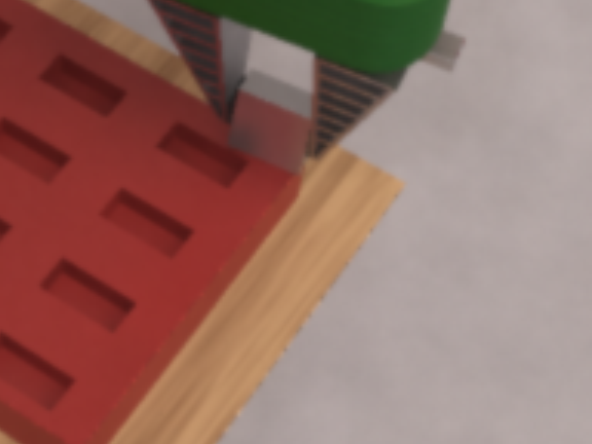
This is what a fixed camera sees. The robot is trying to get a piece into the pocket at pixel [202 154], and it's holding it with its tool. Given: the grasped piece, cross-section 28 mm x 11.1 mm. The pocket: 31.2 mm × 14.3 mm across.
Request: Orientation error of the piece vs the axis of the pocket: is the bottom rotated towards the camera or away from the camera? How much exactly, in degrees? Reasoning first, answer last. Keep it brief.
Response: Bottom at (268, 149)
30 mm back along its center line: (282, 95)
If it were straight, that would be at (277, 100)
The difference has a component of 6.3 px away from the camera
At about 2.32 px/mm, that's 6.3 / 2.32 = 2.7 mm
Its top leans asin(2.7 / 30) = 5° that way, so its bottom points towards the camera
Answer: Towards, 5°
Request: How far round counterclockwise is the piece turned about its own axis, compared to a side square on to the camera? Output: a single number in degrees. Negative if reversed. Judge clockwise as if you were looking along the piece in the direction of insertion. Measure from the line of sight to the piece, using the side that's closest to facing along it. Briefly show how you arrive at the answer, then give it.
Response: Across its bottom, its midline runs from (233, 134) to (304, 165)
Square to the camera, that would run from (230, 140) to (307, 159)
So it's rolled about 13° clockwise
Answer: -13
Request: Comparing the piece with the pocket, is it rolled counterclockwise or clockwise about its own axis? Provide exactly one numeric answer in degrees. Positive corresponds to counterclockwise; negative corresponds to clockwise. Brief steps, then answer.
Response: Across its bottom, its midline runs from (233, 134) to (304, 165)
Matched to the pocket, that would run from (235, 130) to (302, 168)
So it's rolled about 8° counterclockwise
Answer: 8
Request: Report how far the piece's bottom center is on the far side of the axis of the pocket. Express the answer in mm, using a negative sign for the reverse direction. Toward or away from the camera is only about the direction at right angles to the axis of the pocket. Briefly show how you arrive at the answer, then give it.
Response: Bottom at (268, 149), pocket at (202, 154)
Gap along the axis ≈ 1.9 mm
Pushed straight in, it lands at (268, 152)
Its miss has a component of 11.6 px away from the camera
Scale that way ≈ 2.28 px/mm
Offset = 11.6 / 2.28 = 5.1 mm
Answer: 5.1
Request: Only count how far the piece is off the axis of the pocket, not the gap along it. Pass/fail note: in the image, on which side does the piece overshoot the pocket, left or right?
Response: Right
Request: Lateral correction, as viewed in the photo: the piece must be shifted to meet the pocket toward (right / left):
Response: Left
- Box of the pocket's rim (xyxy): [155, 120, 249, 189]
